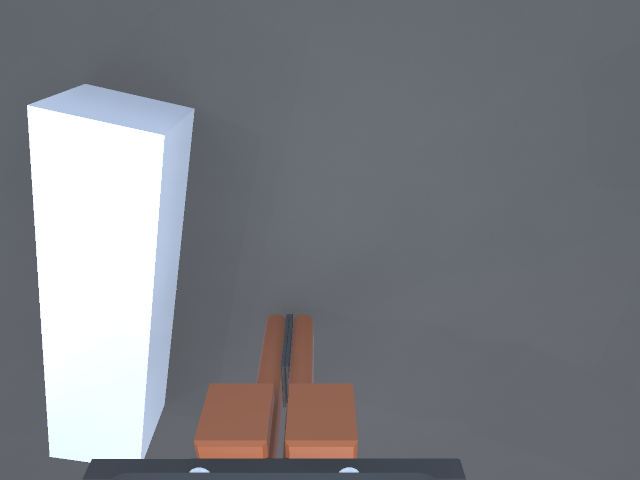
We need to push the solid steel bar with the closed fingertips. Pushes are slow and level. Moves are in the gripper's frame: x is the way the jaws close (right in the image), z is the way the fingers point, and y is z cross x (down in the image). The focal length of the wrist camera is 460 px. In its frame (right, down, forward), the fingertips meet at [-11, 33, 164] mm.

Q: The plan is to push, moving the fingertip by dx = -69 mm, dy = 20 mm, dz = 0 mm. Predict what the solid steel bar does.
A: It slides, and turns clockwise by about 25° (seen from above).

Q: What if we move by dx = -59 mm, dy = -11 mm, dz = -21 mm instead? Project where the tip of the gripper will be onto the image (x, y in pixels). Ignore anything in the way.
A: [92, 349]
